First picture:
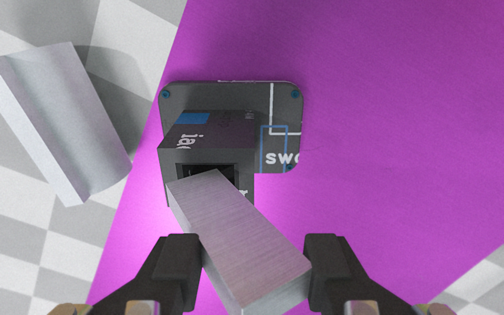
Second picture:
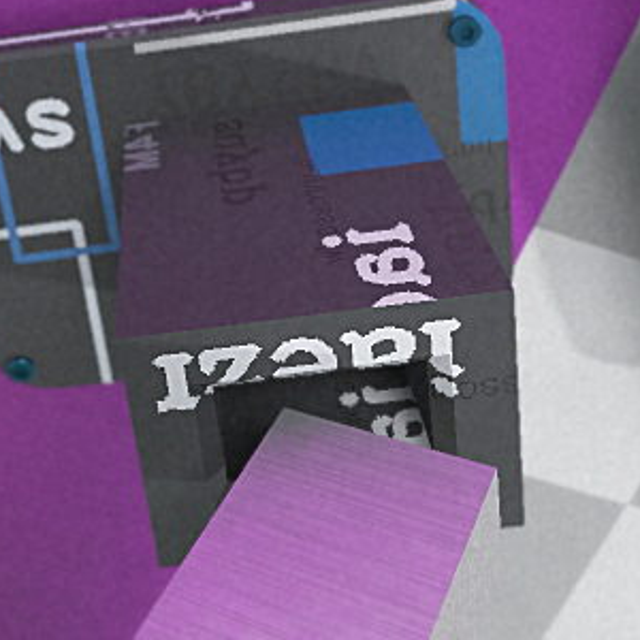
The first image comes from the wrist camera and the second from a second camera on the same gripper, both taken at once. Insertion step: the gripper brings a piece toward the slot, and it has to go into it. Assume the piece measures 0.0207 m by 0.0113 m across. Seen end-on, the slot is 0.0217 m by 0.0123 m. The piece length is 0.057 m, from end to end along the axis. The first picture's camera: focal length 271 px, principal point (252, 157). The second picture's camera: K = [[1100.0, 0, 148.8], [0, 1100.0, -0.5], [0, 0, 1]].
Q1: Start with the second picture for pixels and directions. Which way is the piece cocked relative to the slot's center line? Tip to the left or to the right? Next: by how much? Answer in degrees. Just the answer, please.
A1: 32 deg right

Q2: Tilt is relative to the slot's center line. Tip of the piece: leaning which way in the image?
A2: Right

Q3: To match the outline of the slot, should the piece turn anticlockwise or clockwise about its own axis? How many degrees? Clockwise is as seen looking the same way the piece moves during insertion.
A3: 0 deg
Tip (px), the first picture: (193, 187)
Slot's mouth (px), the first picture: (208, 179)
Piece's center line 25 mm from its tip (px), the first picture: (221, 224)
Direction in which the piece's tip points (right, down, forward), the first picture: [-0.53, -0.39, 0.75]
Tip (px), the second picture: (390, 482)
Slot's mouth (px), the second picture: (327, 436)
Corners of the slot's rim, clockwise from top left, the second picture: (213, 399), (431, 372), (438, 471), (228, 496)
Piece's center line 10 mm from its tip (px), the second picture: (350, 562)
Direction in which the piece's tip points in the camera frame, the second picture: [0.52, -0.36, 0.77]
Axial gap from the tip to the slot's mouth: 6.6 mm
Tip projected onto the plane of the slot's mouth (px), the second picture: (376, 433)
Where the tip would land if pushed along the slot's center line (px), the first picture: (196, 178)

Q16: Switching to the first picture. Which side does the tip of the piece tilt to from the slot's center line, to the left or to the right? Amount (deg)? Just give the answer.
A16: 30 deg left

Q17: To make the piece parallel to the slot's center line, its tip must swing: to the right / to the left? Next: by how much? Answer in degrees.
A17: 30 deg right
